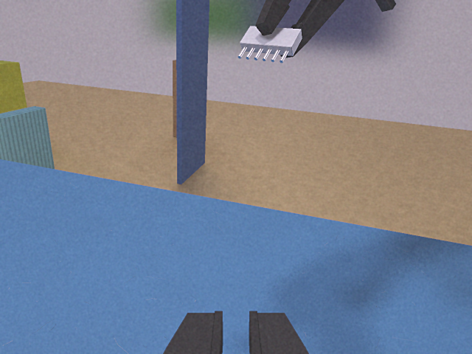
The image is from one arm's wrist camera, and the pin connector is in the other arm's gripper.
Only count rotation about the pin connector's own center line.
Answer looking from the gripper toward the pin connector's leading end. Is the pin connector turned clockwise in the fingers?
No
